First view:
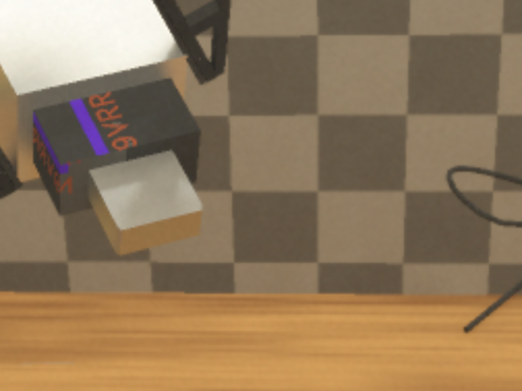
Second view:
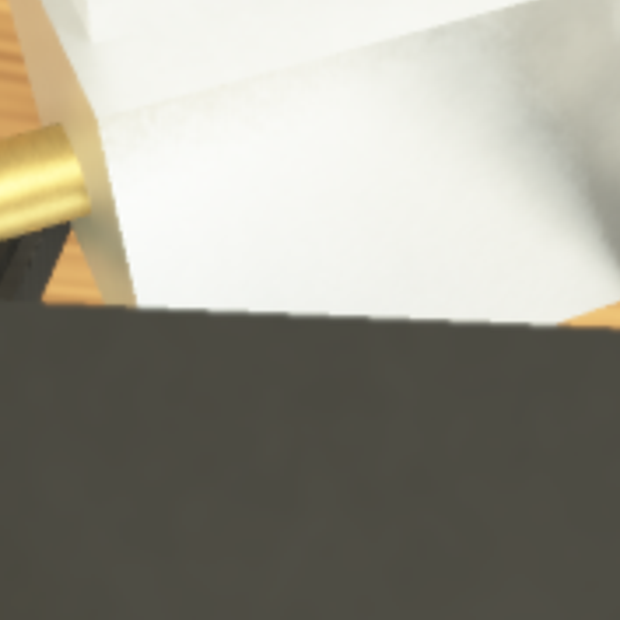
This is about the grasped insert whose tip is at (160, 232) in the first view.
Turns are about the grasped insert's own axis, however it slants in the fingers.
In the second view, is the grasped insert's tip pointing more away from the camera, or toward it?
Away

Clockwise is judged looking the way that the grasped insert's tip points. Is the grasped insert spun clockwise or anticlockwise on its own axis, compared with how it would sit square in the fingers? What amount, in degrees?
Anticlockwise, 25°

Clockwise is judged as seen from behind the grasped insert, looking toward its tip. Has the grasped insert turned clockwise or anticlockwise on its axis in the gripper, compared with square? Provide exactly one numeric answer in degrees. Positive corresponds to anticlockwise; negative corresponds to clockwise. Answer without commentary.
25
